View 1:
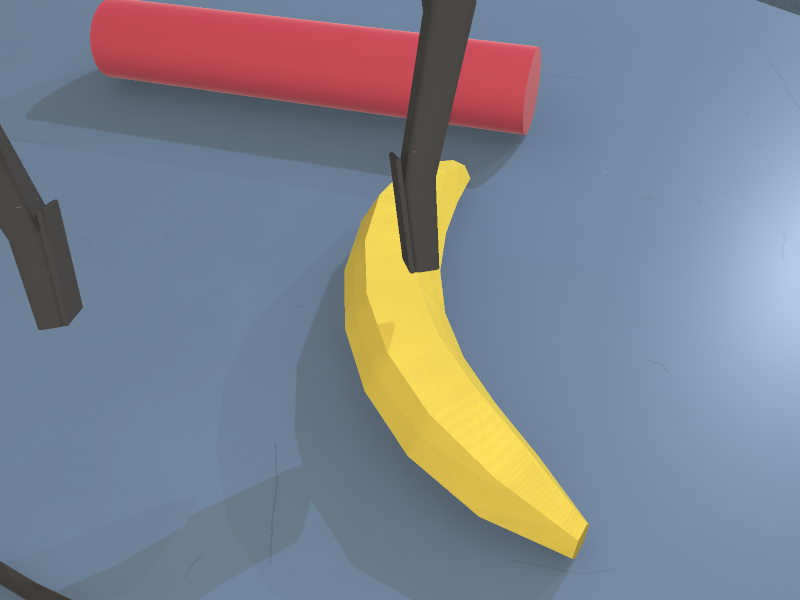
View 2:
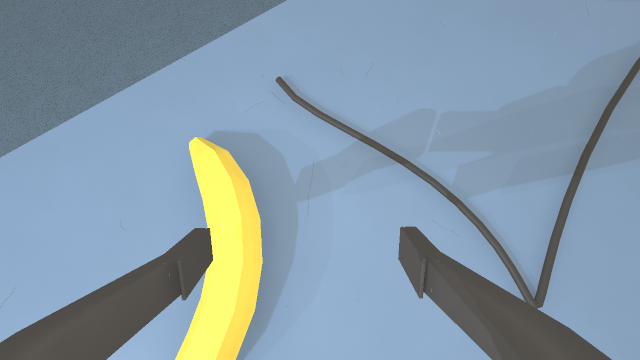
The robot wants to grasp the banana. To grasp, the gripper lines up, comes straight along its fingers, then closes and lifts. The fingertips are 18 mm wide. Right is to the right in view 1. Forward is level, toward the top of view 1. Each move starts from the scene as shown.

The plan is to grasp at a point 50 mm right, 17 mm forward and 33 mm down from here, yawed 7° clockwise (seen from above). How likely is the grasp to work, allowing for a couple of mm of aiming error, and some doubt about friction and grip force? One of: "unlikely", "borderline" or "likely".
likely

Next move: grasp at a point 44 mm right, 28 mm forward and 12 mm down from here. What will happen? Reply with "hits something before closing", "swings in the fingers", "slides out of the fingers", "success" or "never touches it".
never touches it

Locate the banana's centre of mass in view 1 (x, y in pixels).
[422, 318]

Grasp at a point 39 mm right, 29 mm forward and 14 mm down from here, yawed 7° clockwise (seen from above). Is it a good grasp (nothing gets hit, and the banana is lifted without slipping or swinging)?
No

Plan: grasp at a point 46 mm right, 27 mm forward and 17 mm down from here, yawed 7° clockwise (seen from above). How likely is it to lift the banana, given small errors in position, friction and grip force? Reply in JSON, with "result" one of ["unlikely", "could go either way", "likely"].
{"result": "could go either way"}

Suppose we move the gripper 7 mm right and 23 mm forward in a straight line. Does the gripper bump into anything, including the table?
No.
